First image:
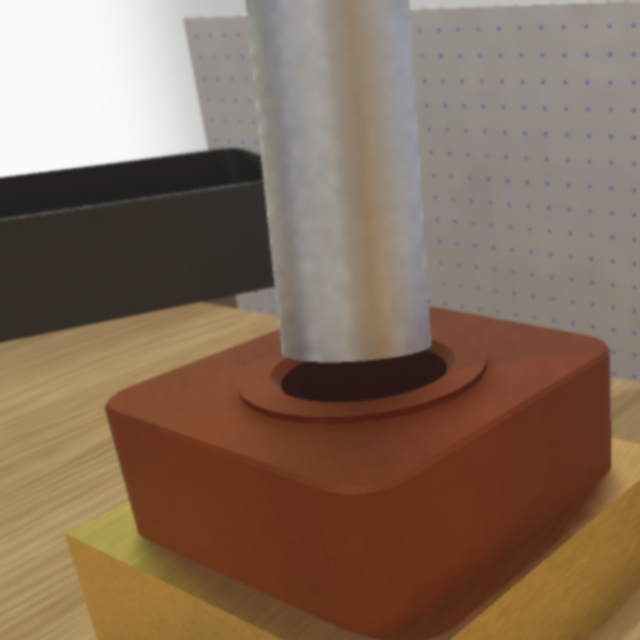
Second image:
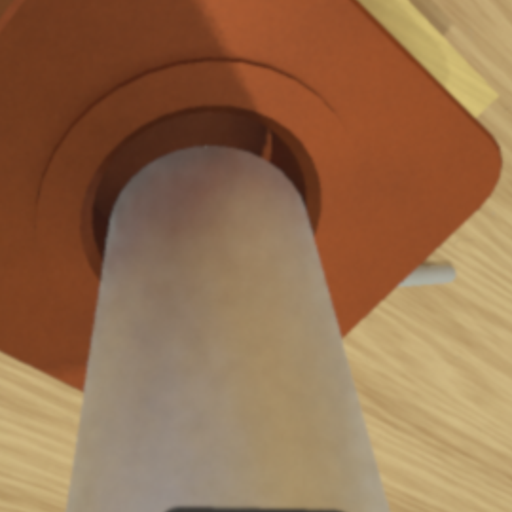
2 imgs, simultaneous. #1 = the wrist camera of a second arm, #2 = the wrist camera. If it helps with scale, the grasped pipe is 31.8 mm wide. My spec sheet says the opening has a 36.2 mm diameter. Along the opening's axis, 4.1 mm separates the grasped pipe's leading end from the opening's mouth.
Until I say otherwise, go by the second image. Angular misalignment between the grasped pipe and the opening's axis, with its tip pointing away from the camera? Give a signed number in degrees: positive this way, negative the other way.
+5

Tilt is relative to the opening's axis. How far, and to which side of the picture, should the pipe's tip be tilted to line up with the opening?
9° to the left

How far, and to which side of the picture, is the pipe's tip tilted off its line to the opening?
9° to the right

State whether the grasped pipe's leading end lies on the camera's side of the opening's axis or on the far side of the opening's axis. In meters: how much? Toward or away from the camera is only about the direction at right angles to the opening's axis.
Far side, 0.0008 m

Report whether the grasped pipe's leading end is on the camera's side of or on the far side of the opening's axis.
Far side

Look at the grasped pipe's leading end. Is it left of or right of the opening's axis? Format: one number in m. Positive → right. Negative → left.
-0.0003
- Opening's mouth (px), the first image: (363, 365)
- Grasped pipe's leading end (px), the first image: (357, 348)
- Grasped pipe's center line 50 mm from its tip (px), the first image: (337, 105)
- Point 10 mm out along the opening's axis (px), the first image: (358, 322)
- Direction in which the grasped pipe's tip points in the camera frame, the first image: [0.03, 0.97, 0.25]
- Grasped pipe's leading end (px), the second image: (209, 237)
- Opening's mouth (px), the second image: (204, 220)
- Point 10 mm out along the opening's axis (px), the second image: (217, 253)
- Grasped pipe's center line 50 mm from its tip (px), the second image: (223, 472)
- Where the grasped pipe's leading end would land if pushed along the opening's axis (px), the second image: (203, 225)
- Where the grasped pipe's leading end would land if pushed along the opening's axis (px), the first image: (360, 365)

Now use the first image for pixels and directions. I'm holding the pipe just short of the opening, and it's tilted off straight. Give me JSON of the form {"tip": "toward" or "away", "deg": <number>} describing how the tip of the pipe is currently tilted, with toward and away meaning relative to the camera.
{"tip": "toward", "deg": 10}
